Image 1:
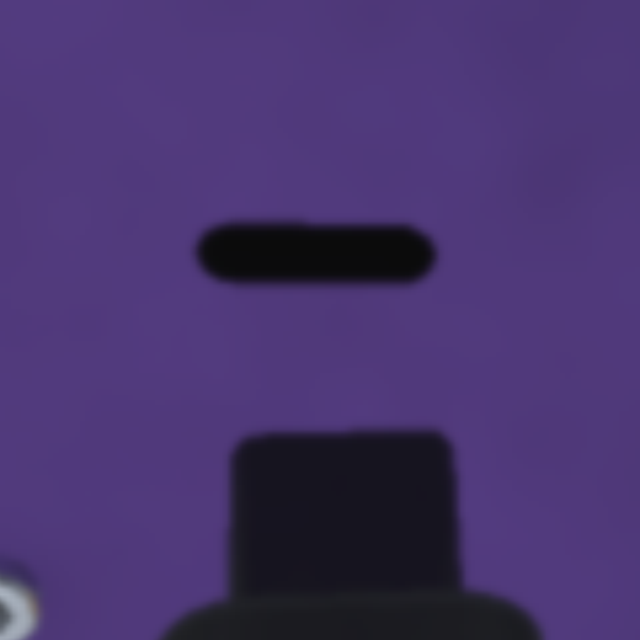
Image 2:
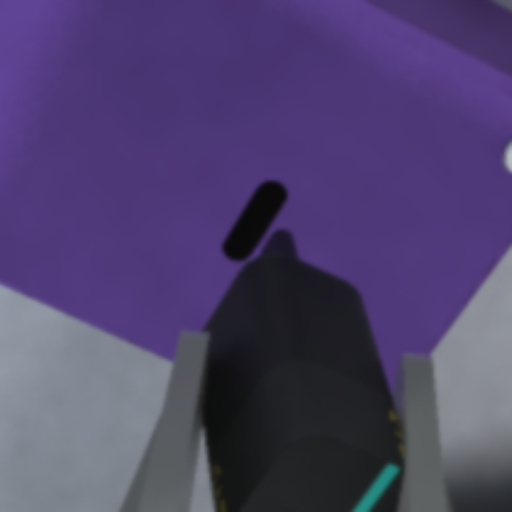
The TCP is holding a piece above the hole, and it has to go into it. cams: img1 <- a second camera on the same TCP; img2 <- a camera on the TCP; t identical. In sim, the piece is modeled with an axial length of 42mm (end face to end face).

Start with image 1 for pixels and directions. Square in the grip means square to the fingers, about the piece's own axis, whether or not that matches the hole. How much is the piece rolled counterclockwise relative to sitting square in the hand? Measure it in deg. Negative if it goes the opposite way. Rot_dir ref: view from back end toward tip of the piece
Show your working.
Across its tip, its midline runs from [236, 452] to [448, 445]
Square in the fingers, that would run from [246, 483] to [439, 414]
So it's rolled about 25° clockwise
So: -25
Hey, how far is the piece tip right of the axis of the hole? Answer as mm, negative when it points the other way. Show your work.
Tip at [342, 448], hole at [316, 254]
Gap along the axis ≈ 11.7 mm
Pushed straight in, it lands at [357, 256]
Its miss has a component of 41.7 px right
Scale that way ≈ 23.0 px/mm
Offset = 41.7 / 23.0 = 1.8 mm
So: 1.8
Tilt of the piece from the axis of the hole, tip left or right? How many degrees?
Left, 5°
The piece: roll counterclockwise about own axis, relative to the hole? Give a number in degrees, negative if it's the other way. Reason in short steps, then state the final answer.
Across its tip, its midline runs from [236, 452] to [448, 445]
Matched to the hole, that would run from [236, 453] to [448, 443]
So it's rolled about 1° clockwise
So: -1
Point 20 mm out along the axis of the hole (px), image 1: [283, 601]
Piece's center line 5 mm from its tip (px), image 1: [345, 546]
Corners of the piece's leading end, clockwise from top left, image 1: [235, 434], [448, 427], [447, 463], [236, 470]
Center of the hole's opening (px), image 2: [254, 221]
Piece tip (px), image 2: [263, 265]
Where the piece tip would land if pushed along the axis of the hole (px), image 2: [263, 208]
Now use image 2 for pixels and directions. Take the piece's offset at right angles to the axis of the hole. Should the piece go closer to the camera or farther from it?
Farther
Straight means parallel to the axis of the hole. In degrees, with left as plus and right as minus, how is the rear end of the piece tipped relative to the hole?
-6°
